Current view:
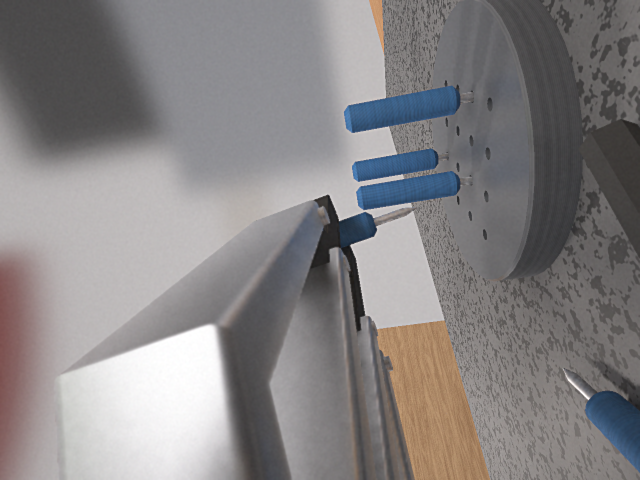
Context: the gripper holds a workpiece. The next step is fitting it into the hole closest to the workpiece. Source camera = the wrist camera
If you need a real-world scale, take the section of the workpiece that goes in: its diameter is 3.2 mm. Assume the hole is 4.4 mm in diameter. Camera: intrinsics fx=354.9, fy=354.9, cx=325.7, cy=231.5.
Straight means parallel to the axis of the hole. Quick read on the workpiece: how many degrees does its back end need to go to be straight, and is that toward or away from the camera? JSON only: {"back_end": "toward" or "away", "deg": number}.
{"back_end": "toward", "deg": 4}

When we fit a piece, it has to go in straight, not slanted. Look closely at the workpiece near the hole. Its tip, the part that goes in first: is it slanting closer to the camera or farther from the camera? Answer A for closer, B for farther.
A

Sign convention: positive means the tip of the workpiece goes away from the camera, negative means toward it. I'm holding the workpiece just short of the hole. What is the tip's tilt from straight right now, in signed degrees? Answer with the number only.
-4

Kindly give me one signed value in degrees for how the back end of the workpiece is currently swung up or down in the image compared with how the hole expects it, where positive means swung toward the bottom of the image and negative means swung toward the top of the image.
+11°

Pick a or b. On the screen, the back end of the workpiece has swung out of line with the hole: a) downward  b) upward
a
